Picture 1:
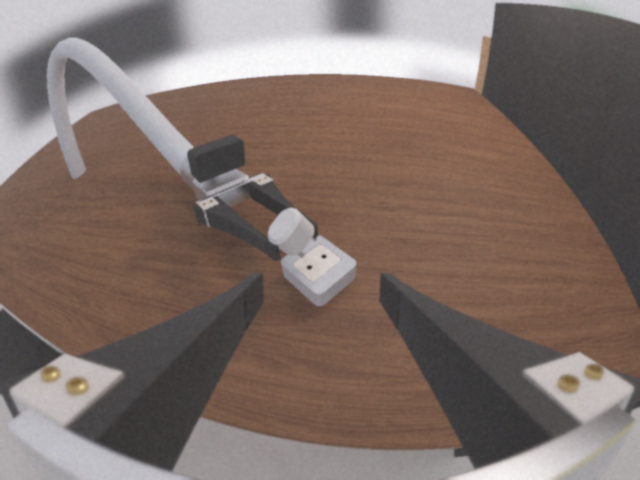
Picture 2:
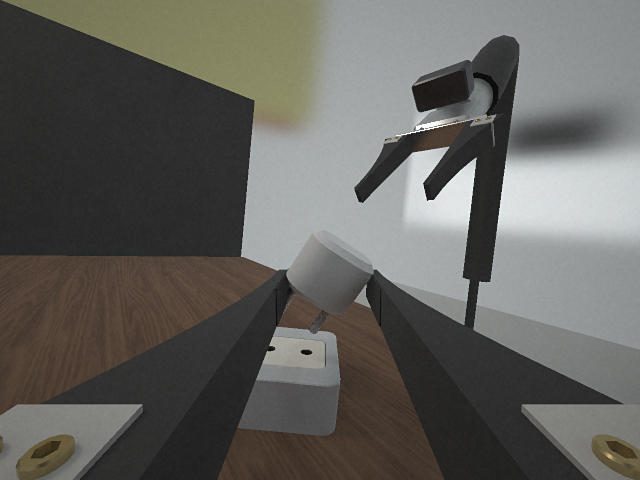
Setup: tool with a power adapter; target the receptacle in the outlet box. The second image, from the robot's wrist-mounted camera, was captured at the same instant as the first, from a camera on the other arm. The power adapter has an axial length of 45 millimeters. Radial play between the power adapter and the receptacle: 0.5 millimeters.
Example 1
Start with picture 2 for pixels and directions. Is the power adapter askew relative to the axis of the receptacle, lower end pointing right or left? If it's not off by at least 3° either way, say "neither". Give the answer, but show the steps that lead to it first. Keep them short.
Lower end at [295, 321]
30 mm back along its center line: [329, 272]
If it were straight, that would be at [301, 260]
The difference has a component of 28.0 px right
At about 2.1 px/mm, that's 28.0 / 2.1 = 13.3 mm
Its upper end leans asin(13.3 / 30) = 26° that way, so its lower end points left
=> left

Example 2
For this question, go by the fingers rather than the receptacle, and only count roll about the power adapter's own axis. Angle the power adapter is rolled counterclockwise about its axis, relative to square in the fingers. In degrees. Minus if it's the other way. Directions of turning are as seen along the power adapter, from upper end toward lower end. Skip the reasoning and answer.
-2

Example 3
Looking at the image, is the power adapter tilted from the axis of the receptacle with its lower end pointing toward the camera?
no

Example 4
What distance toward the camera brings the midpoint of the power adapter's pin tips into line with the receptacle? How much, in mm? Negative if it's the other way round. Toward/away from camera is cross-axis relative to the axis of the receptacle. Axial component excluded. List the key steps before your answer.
Picture 2: lower end at [295, 321], receptacle at [288, 350]
Picture 1: lower end at [309, 247], receptacle at [316, 261]
Let g be the gap along the axis, d the offset away from picture 2's camera, and s the offset to the right in picture 2
s ≈ 2.4 mm
In picture 2 it looks 13.0 mm out along the axis: 0.9 g + 0.44 d = 13.0
In picture 1 it looks 13.4 mm out along the axis: 0.64 g - 0.55 d - 0.54 s = 13.4
Solving: g = 17.5 mm, d = -6.3 mm
=> -6.3

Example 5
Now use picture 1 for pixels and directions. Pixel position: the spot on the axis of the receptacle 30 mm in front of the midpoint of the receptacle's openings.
[315, 239]

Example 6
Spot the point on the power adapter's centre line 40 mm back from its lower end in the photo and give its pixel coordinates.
[284, 226]

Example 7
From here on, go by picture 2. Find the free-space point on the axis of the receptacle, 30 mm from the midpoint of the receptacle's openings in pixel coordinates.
[293, 292]

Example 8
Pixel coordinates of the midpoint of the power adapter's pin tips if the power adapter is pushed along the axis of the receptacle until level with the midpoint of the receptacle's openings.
[292, 356]

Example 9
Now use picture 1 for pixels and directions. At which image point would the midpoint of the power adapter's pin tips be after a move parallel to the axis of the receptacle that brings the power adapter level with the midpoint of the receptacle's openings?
[310, 260]

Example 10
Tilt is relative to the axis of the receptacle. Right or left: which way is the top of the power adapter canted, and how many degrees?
Left, 26 degrees

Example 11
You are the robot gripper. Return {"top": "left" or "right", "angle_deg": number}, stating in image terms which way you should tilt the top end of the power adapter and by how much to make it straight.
{"top": "right", "angle_deg": 26}
